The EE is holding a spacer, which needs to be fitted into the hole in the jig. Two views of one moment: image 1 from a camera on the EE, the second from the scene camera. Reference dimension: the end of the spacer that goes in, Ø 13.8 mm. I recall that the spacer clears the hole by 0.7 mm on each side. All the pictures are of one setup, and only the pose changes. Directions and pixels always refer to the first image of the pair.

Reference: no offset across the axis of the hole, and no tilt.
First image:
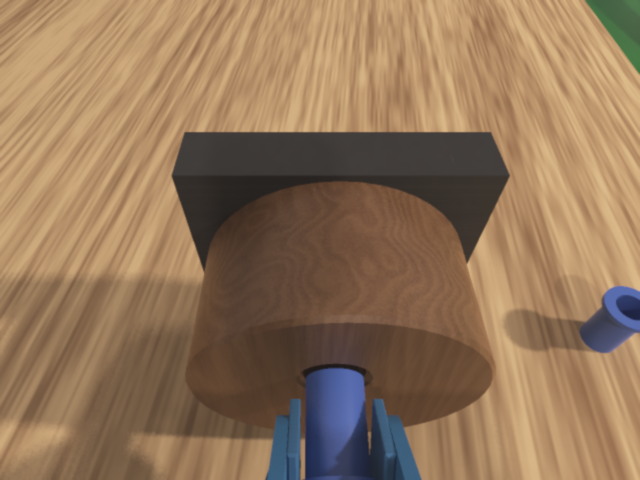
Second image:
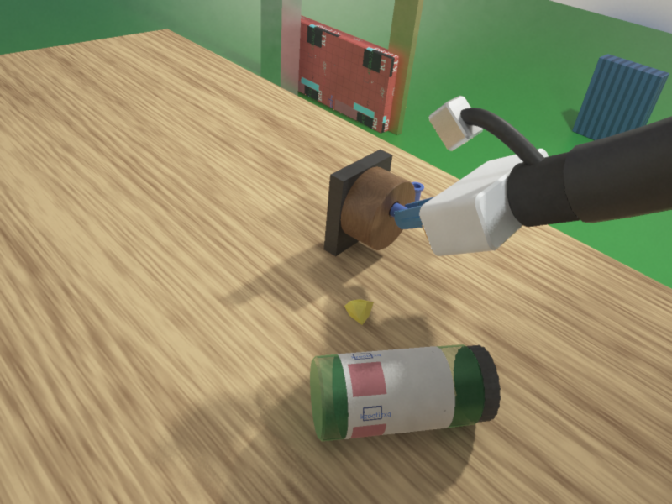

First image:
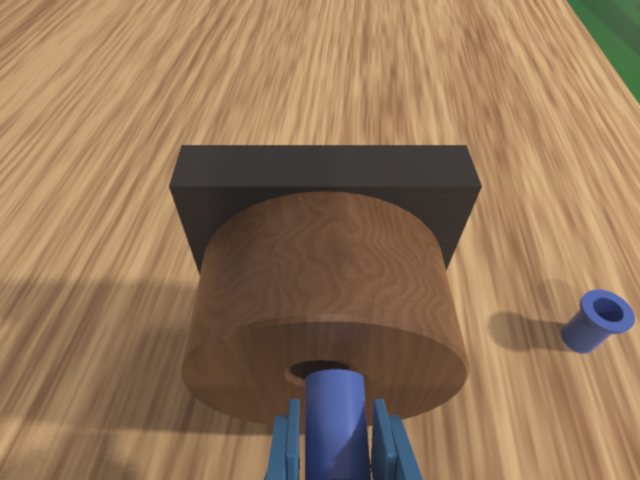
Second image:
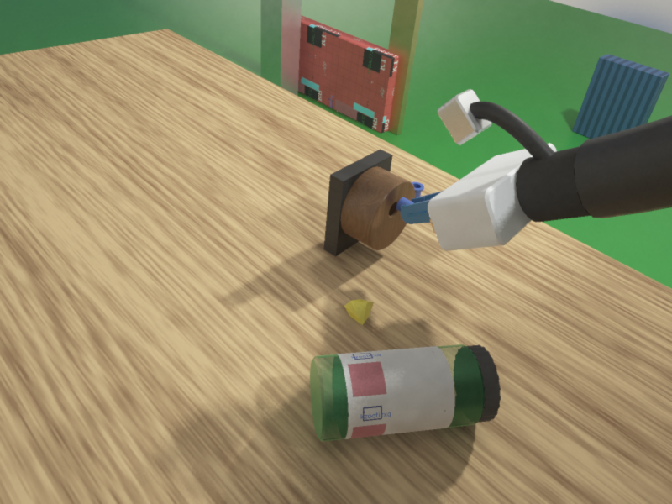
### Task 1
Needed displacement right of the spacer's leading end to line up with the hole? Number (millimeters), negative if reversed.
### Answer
-3.5
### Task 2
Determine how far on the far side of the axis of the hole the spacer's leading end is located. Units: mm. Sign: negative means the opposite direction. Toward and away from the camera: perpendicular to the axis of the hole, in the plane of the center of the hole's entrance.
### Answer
-7.2
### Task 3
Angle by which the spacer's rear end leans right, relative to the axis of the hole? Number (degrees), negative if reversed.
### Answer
0.1
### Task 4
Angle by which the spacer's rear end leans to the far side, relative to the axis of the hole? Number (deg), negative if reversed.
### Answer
3.3
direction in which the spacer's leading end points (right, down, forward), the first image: [0.00, -0.80, 0.60]
